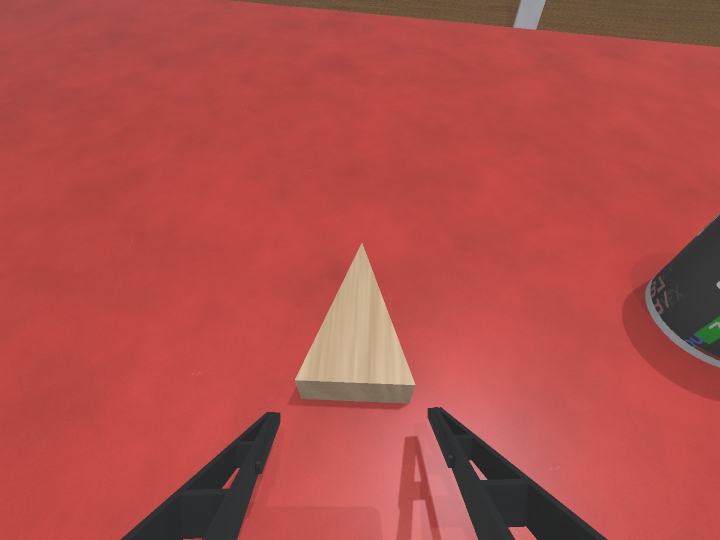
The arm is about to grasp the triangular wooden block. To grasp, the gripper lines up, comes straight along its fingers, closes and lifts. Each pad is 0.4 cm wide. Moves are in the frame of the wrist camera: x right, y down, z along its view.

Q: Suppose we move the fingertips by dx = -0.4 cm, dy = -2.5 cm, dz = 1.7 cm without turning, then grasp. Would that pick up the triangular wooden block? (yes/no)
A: no

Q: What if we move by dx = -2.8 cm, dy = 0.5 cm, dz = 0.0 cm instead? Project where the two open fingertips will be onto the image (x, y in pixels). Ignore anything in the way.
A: (210, 427) and (357, 423)

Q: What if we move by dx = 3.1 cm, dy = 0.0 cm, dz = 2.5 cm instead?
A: (358, 395) and (484, 391)

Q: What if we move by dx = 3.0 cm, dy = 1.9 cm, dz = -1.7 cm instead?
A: (354, 489) and (519, 483)

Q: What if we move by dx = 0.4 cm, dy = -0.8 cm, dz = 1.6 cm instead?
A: (296, 383) and (428, 379)

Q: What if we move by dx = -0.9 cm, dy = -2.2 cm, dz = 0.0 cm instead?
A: (257, 360) and (404, 356)
